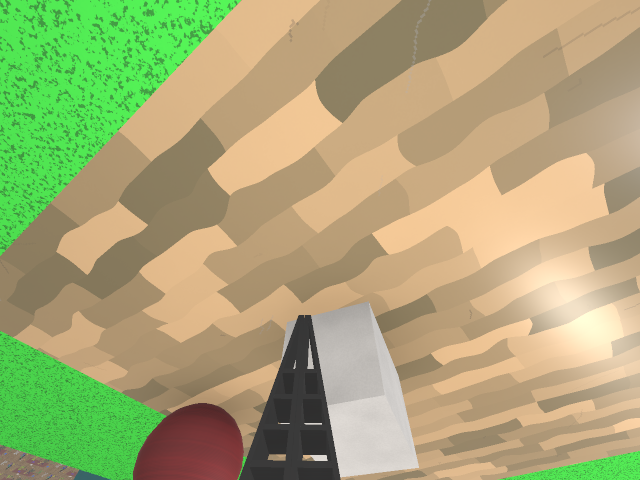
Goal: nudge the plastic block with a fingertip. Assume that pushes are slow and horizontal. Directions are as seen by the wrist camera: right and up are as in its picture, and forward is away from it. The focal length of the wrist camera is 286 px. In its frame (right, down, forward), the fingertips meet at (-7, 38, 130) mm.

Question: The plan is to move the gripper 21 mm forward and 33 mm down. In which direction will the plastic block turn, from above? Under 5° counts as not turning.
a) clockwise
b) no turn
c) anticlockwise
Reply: c

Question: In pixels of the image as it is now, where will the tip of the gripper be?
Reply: (308, 374)
